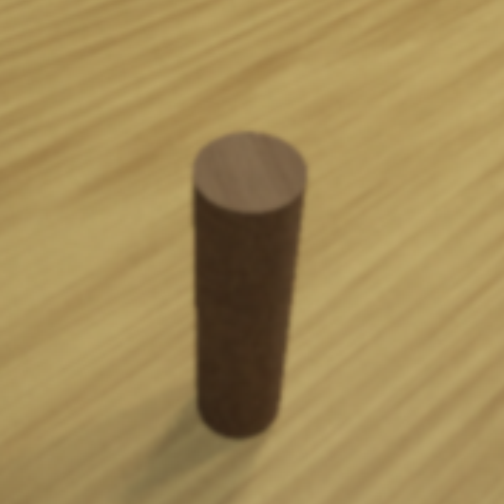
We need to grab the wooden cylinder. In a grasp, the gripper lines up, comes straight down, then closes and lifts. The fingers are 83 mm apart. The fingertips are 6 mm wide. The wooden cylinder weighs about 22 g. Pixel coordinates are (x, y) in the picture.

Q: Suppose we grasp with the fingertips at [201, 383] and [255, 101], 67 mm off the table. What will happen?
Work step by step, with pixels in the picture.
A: Way in: clear.
The fingers overlap it by 21 mm from their tips.
Width at the pads: 23 mm
Once gripped, the pads press on it head-on.
Weight: about 22 g
Center of mass: [243, 302], 4 mm horizontally from the middle of where it's gripped
The pads can hold that.
Answer: It's held firmly, and lifts cleanly.
